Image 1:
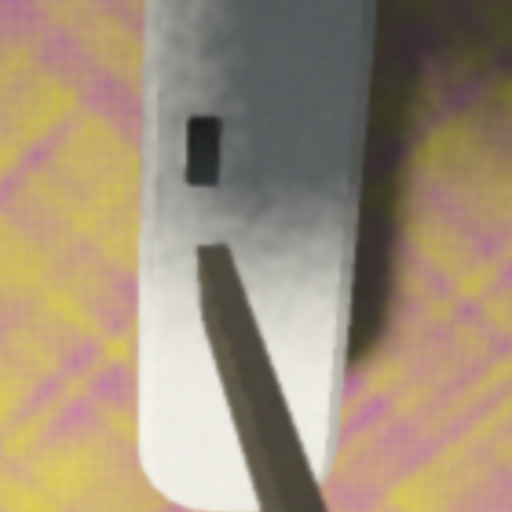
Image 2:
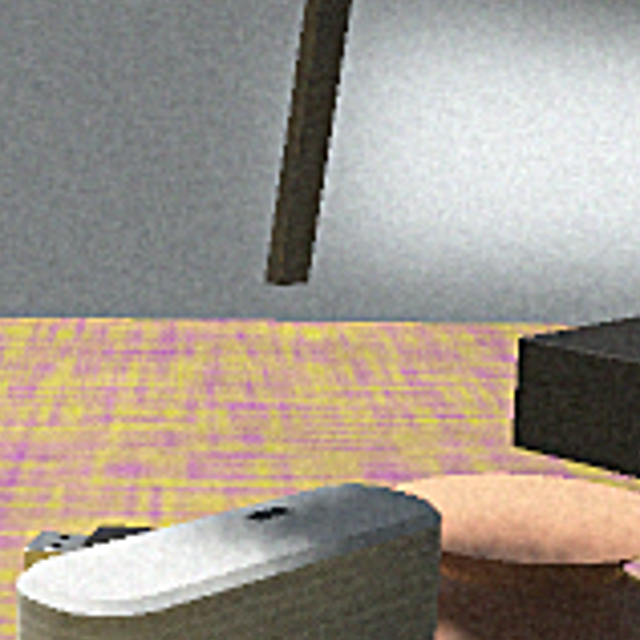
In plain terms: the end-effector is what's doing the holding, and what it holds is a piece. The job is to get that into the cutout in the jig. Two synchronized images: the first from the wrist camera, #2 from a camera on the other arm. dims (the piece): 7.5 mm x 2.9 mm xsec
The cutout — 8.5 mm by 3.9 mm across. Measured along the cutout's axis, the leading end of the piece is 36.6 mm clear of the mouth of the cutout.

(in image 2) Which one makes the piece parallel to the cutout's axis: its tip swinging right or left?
right
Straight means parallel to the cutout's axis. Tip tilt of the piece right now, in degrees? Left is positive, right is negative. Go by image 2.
+7°
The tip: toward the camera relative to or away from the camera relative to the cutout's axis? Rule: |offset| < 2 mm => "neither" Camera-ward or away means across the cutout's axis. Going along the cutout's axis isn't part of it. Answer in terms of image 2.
neither
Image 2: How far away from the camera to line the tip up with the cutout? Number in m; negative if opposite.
-0.0005
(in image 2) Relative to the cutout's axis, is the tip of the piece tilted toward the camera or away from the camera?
away
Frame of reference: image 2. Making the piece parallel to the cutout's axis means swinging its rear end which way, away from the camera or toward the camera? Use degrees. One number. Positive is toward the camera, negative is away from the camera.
-3
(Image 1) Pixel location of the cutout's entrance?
(203,151)
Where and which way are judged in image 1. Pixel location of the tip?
(214,282)
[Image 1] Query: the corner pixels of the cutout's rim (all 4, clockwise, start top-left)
(187,115), (223,116), (219,186), (184,185)
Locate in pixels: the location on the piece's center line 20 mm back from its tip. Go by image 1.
(247,381)
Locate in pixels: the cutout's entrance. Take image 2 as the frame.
(270,513)
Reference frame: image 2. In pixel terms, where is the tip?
(286,282)
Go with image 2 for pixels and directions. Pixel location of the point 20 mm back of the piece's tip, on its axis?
(306,150)
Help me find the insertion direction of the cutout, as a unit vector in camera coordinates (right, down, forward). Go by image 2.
[-0.02, 0.96, 0.29]
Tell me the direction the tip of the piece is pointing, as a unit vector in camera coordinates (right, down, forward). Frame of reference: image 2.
[-0.14, 0.93, 0.34]
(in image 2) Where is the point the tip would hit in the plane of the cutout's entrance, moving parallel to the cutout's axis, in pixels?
(280,512)
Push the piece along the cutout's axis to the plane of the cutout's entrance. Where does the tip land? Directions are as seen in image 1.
(211,139)
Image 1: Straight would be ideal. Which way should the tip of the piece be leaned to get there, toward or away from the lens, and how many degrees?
Toward the lens, 2°
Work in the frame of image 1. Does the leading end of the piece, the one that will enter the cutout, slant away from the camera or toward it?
away
